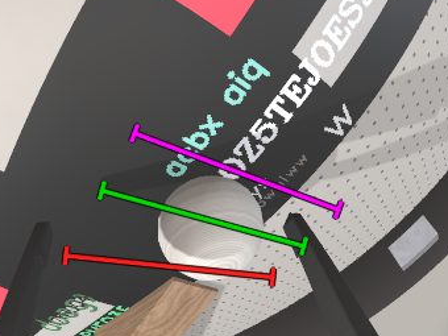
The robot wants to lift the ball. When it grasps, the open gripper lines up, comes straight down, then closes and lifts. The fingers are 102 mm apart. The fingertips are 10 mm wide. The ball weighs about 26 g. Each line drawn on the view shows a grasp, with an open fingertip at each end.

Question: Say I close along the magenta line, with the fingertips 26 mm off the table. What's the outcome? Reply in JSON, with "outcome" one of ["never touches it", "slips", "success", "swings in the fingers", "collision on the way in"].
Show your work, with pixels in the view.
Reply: Open fingertips: [134, 133] and [338, 209]
Way in: clear.
Between the pads: nothing. They close 4 mm to the side of it.
Answer: {"outcome": "never touches it"}
